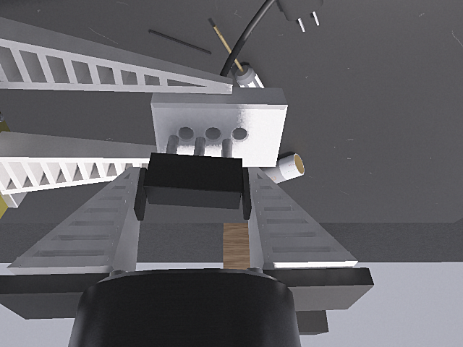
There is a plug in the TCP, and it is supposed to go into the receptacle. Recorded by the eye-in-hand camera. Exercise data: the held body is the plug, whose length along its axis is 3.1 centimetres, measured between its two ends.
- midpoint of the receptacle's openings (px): (212, 134)
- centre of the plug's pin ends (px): (200, 140)
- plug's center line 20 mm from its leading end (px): (196, 176)
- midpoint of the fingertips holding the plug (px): (195, 173)
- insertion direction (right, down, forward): [-0.05, -0.69, 0.72]
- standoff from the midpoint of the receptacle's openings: 2 mm
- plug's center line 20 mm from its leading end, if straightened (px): (199, 170)
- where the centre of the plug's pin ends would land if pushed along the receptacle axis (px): (200, 138)
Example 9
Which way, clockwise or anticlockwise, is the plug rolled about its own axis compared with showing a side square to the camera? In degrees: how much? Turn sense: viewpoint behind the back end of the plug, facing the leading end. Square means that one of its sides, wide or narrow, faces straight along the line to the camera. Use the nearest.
6 deg anticlockwise
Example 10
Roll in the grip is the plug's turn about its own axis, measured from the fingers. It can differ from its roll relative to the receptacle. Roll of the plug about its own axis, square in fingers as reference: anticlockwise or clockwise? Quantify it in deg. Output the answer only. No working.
0 deg
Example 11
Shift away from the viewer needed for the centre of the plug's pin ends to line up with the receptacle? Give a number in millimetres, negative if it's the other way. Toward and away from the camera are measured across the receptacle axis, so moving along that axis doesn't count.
-2
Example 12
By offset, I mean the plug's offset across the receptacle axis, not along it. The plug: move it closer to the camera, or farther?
Closer
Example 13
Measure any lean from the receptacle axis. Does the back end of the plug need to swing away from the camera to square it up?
No
